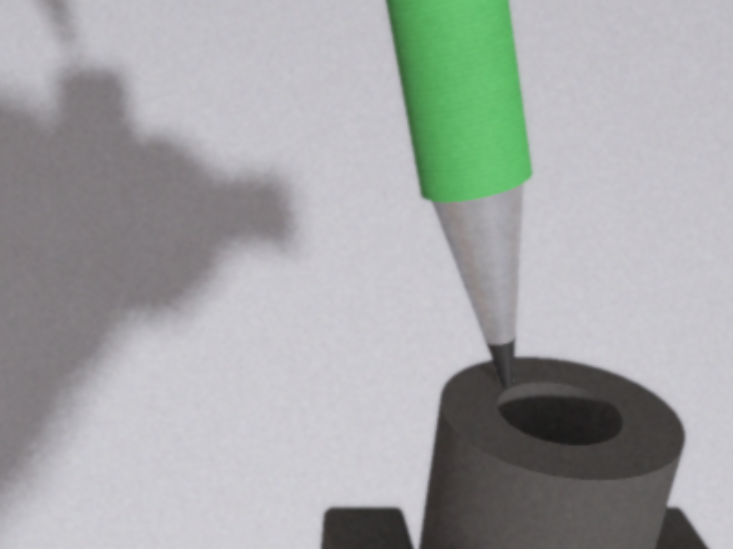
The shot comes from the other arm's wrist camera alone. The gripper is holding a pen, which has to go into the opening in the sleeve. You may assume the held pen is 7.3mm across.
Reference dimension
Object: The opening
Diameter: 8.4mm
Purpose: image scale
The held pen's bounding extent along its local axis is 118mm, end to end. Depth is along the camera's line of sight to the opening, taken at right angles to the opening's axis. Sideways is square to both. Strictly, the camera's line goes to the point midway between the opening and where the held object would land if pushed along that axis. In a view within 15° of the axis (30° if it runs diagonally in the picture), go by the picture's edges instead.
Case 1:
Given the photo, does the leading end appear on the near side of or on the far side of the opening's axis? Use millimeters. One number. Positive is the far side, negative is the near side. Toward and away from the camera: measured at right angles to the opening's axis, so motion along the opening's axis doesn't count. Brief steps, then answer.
Leading end at (507, 385), opening at (559, 412)
Gap along the axis ≈ 0.3 mm
Pushed straight in, it lands at (507, 388)
Its miss has a component of 14.0 px to the far side
Scale that way ≈ 6.87 px/mm
Offset = 14.0 / 6.87 = 2.0 mm
Answer: 2.0
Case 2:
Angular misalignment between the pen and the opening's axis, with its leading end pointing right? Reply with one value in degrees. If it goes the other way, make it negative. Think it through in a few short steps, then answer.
Leading end at (507, 385)
20 mm back along its center line: (464, 113)
If it were straight, that would be at (557, 110)
The difference has a component of 92.2 px left
At about 16.19 px/mm, that's 92.2 / 16.19 = 5.7 mm
Its rear end leans asin(5.7 / 20) = 17° that way, so its leading end points right
Answer: 17
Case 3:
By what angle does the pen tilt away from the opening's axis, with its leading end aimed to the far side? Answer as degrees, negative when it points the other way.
-1
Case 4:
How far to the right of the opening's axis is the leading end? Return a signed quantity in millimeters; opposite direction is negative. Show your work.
Leading end at (507, 385), opening at (559, 412)
Gap along the axis ≈ 0.3 mm
Pushed straight in, it lands at (507, 388)
Its miss has a component of 55.6 px left
Scale that way ≈ 14.79 px/mm
Offset = 55.6 / 14.79 = 3.8 mm
Answer: -3.8
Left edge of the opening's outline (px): (497, 401)
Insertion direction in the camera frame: [0.00, 0.86, 0.51]
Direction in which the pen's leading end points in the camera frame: [0.26, 0.89, 0.38]
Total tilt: 17 degrees
